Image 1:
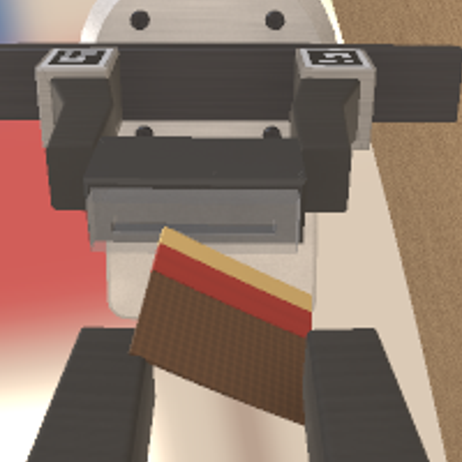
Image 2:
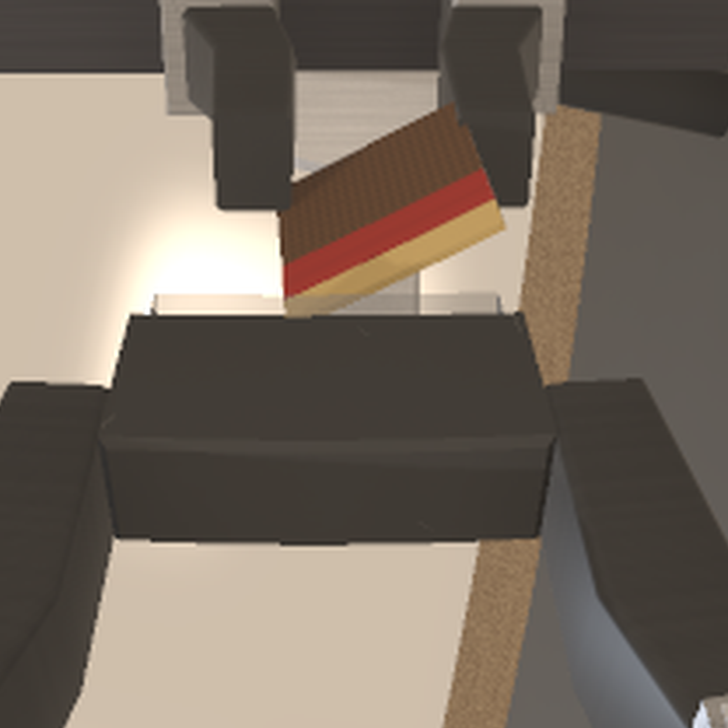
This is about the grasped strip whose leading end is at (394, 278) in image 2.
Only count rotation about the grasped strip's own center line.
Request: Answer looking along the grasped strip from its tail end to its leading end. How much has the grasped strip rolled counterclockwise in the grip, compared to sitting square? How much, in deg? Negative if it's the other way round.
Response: -28
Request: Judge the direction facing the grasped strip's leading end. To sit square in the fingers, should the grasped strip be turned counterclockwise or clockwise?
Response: clockwise
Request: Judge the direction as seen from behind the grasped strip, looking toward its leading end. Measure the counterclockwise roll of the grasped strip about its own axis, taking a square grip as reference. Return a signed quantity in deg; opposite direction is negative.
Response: -28
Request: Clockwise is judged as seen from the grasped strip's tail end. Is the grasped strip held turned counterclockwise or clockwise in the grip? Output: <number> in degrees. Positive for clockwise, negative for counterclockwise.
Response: +28
